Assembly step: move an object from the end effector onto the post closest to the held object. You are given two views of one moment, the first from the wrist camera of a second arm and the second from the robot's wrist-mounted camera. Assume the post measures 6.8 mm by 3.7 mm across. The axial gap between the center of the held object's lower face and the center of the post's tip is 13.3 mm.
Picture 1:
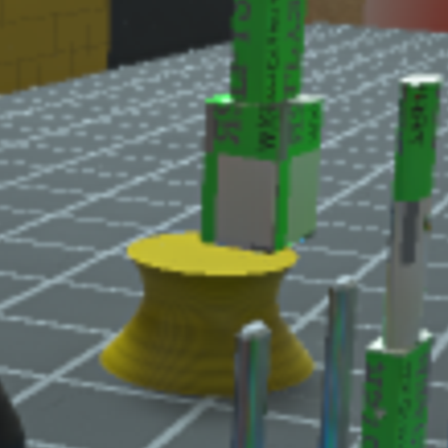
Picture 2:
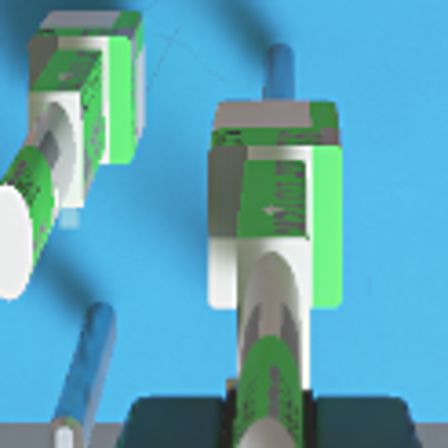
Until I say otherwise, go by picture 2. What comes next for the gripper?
It's lined up and straight, so push it straight on.
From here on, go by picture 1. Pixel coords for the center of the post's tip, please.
(253, 327)
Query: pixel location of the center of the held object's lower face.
(258, 239)
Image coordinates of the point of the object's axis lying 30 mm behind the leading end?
(269, 30)
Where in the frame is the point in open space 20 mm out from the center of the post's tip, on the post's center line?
(260, 193)
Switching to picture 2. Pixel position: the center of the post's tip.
(277, 145)
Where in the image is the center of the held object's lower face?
(276, 174)
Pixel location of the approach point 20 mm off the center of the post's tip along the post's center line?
(276, 191)
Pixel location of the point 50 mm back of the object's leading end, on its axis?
(272, 328)
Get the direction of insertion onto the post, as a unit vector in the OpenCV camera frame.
[0.00, -0.22, 0.98]
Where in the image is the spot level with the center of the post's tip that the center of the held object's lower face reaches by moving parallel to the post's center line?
(277, 145)
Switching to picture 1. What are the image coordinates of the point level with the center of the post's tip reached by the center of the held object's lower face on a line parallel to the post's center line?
(253, 327)
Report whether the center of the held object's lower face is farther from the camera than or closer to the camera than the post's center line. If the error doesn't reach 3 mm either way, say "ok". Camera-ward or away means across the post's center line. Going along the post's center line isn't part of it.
ok
